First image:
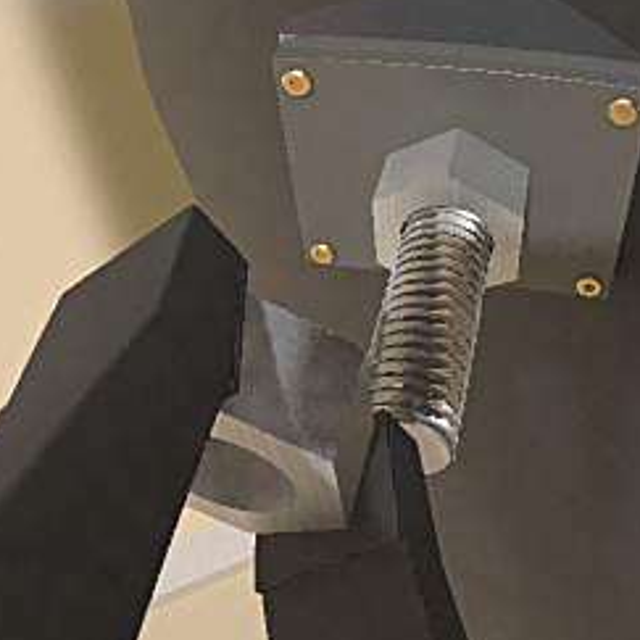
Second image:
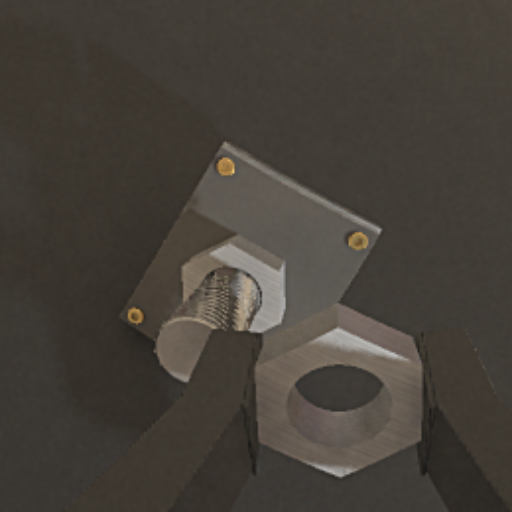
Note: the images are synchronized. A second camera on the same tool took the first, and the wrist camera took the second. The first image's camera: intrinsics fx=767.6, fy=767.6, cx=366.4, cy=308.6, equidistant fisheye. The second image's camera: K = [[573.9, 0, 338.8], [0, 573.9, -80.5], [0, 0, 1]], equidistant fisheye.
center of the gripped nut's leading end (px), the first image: x=260, y=372
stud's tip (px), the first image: x=399, y=449
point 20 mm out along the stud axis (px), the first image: x=374, y=552
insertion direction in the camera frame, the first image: [0.22, -0.75, 0.62]
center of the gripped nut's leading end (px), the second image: x=339, y=374
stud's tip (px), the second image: x=192, y=352
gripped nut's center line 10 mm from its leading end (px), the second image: x=339, y=393
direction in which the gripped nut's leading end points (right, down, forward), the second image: [0.00, 0.35, 0.94]
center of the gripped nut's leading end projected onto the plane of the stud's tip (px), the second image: x=339, y=360
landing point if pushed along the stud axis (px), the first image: x=278, y=326
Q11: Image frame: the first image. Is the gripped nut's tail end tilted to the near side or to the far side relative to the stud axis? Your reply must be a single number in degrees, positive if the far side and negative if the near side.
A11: 0
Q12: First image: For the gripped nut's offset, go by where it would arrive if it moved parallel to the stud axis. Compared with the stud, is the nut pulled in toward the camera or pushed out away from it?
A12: Pulled in
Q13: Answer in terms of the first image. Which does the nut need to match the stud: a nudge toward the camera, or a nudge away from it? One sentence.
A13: It needs a nudge away from the camera.
